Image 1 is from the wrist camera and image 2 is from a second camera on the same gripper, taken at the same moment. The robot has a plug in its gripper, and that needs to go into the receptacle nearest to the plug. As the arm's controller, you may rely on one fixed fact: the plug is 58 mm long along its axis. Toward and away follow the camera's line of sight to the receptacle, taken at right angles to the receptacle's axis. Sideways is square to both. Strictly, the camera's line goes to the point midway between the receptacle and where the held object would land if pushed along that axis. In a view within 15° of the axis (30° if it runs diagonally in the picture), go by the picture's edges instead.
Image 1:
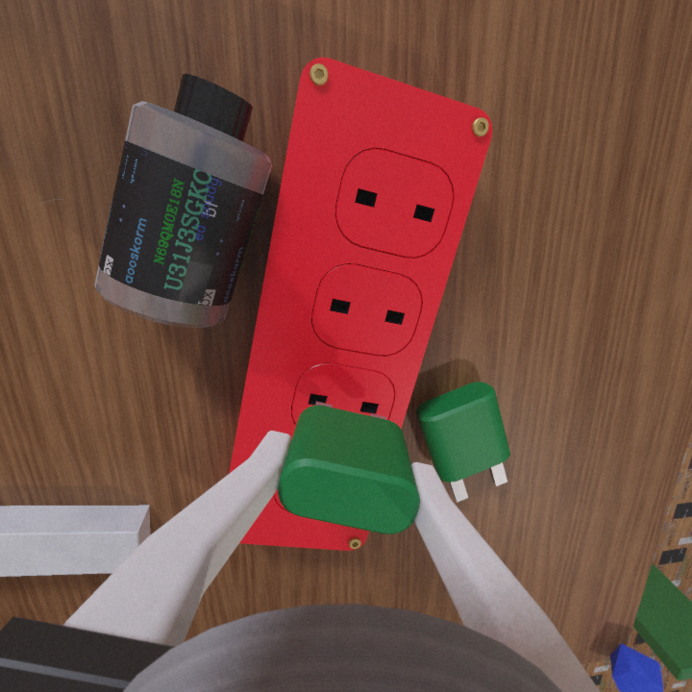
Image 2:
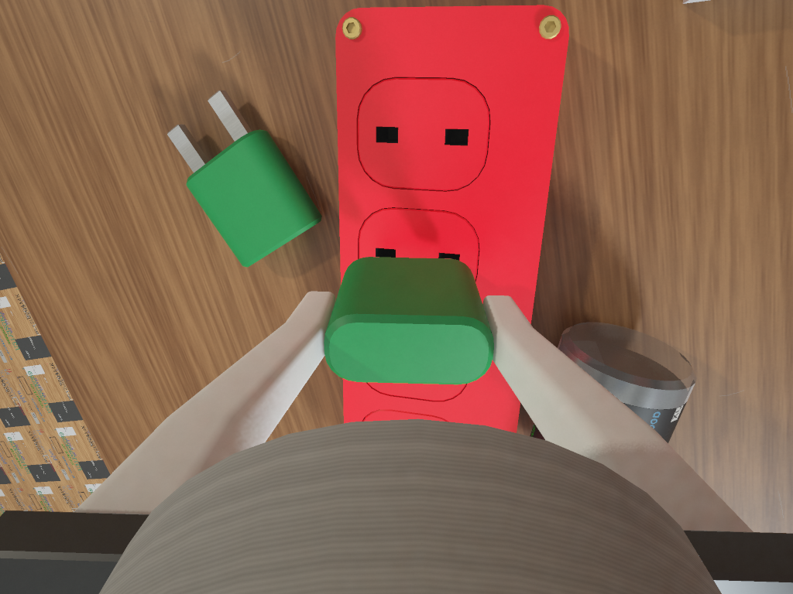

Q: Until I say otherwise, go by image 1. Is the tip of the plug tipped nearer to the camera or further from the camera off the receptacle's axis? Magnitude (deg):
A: 7.8° further

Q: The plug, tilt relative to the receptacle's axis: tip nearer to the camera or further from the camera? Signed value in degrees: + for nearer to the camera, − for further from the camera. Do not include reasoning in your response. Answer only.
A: -7.8

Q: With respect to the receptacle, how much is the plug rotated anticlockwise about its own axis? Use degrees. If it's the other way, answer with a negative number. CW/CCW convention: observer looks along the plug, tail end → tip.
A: 0.0

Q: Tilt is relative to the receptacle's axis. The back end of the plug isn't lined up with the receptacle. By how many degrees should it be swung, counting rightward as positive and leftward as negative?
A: +7.5°

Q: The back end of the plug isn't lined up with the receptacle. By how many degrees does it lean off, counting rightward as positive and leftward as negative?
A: -7.5°
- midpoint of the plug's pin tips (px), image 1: (350,413)
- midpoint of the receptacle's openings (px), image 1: (343,404)
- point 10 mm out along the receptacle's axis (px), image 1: (347,415)
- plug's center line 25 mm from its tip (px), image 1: (349,442)
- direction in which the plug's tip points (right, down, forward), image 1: [0.01, -0.25, 0.97]
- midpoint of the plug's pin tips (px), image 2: (408,262)
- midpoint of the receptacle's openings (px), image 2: (416,257)
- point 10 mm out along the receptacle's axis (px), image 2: (411,266)
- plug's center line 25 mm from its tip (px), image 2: (408,293)
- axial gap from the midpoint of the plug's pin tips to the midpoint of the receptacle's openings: 7 mm
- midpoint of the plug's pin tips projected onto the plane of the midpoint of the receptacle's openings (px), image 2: (412,256)
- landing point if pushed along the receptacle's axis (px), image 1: (347,405)
